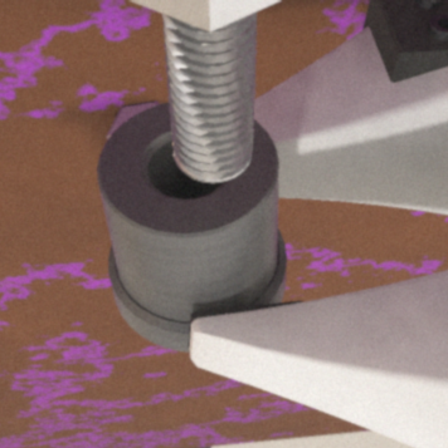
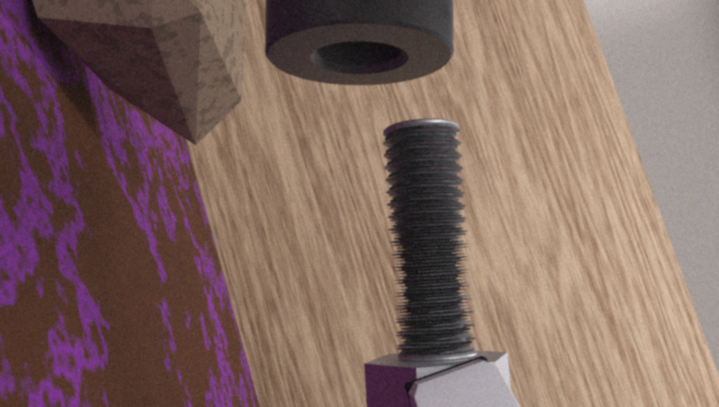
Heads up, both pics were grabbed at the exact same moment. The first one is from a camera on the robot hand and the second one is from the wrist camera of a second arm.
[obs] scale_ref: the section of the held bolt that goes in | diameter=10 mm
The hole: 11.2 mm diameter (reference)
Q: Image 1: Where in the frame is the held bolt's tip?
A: [213, 152]
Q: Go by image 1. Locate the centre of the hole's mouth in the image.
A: [187, 163]
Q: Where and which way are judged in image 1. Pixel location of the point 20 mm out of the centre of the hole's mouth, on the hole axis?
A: [176, 51]
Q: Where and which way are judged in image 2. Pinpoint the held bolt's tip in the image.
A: [420, 127]
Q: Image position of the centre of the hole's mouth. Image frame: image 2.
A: [359, 58]
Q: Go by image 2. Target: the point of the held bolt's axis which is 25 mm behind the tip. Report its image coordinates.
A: [434, 326]
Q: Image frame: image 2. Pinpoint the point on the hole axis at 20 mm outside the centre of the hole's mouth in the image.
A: [359, 208]
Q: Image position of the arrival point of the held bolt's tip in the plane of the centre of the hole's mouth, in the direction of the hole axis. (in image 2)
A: [419, 52]
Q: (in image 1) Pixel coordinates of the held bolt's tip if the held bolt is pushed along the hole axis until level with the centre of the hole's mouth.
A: [216, 203]
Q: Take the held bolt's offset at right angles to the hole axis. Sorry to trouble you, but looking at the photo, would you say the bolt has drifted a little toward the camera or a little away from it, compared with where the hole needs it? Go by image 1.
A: toward
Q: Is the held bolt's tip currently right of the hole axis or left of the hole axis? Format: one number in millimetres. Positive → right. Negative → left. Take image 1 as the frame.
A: 3.4
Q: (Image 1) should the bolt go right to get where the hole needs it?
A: no
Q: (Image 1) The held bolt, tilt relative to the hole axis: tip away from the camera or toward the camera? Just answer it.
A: away
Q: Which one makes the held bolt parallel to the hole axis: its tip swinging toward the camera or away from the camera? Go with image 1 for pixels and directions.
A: toward
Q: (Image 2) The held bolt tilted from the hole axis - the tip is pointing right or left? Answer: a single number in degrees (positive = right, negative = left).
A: -3
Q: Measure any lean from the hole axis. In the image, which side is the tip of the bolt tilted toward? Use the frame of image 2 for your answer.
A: Left
